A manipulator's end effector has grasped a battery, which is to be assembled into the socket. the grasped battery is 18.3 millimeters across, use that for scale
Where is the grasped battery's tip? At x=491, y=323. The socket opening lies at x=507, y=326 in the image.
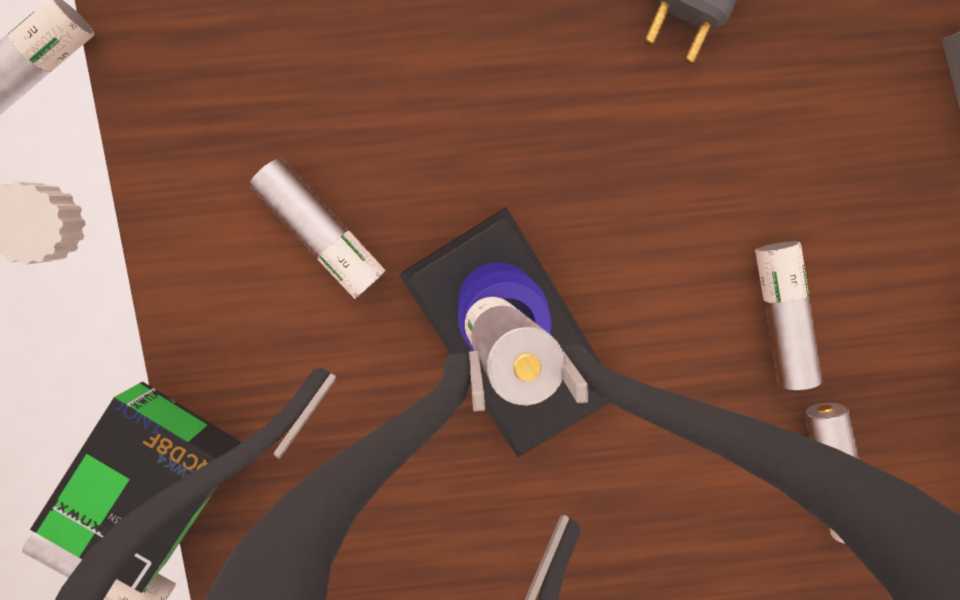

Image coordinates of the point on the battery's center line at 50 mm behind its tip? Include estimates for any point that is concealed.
x=516, y=353
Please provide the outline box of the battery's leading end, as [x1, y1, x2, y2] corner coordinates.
[464, 297, 518, 350]
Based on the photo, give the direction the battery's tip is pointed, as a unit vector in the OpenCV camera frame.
[-0.10, -0.11, 0.99]
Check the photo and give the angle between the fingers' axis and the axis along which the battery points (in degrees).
5°
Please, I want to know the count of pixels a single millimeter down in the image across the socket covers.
2.9
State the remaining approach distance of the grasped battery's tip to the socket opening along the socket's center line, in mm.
Unclear when looking along the axis: probably 0 to 14 mm. A look from the side would settle it.
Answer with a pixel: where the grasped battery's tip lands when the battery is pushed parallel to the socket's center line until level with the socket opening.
x=491, y=322
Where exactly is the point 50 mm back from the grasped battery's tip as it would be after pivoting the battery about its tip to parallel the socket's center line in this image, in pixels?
x=502, y=361
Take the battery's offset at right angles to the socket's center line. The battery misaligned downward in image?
No
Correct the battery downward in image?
Yes
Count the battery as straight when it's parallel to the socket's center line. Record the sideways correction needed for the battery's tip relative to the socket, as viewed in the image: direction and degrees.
Right, 4°
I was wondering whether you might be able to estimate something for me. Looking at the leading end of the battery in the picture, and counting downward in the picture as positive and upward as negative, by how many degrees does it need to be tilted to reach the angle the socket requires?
-2°
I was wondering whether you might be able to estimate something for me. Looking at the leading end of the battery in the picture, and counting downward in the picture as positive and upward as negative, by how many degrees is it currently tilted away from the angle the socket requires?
+2°
